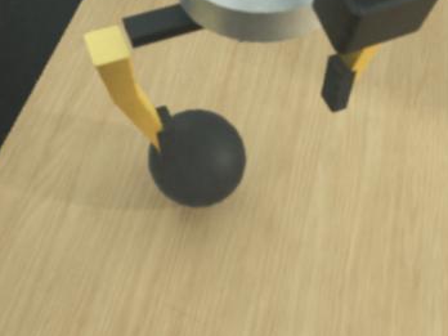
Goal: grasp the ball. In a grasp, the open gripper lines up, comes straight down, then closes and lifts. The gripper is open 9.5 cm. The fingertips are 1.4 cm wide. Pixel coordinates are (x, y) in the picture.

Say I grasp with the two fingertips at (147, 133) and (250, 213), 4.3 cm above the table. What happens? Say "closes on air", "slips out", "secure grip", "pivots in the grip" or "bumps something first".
secure grip
